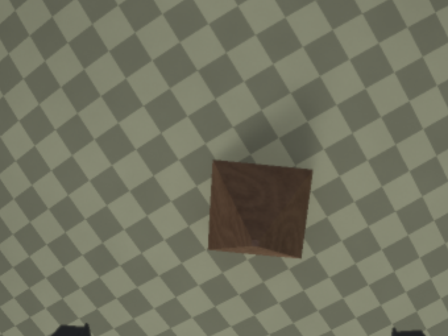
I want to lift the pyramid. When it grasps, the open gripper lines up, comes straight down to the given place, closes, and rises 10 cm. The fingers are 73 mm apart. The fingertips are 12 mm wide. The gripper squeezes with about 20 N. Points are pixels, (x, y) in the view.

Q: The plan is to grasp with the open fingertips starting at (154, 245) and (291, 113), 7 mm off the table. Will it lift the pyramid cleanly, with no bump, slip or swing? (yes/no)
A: no
